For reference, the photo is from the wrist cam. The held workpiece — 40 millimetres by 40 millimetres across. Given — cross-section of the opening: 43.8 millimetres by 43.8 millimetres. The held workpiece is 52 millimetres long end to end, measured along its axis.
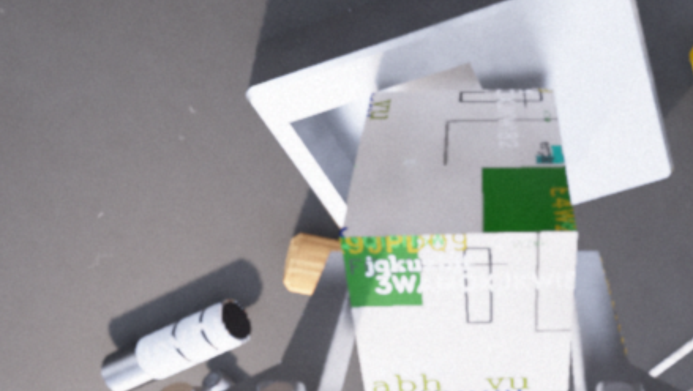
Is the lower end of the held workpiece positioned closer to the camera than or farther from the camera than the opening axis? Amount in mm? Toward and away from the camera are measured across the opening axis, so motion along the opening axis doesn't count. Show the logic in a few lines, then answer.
Leading end at [465, 168], opening at [415, 162]
Gap along the axis ≈ 5.8 mm
Pushed straight in, it lands at [464, 152]
Its miss has a component of 8.5 px closer to the camera
Scale that way ≈ 3.19 px/mm
Offset = 8.5 / 3.19 = 2.7 mm
Answer: Closer, 2.7 mm
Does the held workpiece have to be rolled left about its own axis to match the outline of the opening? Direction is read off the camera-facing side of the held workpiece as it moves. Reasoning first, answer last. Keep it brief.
Across its leading end, its midline runs from [380, 170] to [551, 167]
Matched to the opening, that would run from [387, 192] to [547, 143]
So it's rolled about 19° right
Answer: Yes
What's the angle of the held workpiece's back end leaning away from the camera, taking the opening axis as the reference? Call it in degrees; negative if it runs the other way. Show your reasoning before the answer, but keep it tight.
If it were straight, the held workpiece would be seen about 42° from end-on
It's seen about 32° from end-on
Its back end leans 42 - 32 = 10° closer to the camera, so its leading end points farther from the camera
Answer: -10
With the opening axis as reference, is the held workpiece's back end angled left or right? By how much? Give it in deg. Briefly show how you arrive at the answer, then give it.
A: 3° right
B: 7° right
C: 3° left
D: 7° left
Leading end at [465, 168]
50 mm back along its center line: [463, 312]
If it were straight, that would be at [478, 341]
The difference has a component of 14.7 px left
At about 5.25 px/mm, that's 14.7 / 5.25 = 2.8 mm
Its back end leans asin(2.8 / 50) = 3° that way, so its leading end points right
Answer: C
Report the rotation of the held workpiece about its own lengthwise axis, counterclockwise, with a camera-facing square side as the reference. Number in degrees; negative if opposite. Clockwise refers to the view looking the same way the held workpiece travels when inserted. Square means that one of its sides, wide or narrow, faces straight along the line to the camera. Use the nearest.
3
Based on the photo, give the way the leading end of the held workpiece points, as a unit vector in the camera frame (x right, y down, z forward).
[-0.04, -0.64, 0.77]
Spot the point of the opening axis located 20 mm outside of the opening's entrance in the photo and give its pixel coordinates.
[416, 221]
